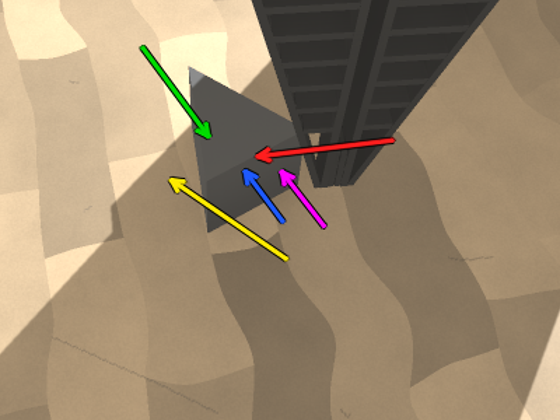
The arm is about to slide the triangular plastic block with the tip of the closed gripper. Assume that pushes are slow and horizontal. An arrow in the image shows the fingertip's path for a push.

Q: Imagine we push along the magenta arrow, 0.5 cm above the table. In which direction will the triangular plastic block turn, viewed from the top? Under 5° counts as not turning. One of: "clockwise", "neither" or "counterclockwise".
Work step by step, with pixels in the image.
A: The push goes from (324, 226) to (282, 172).
In the image, it goes mostly up.
The center of mass is at (232, 152). Projected to the push's height, it's at (232, 171).
The push's line passes right of the center of mass.
Pushing up, right of the center of mass, turns it counterclockwise.
Answer: counterclockwise
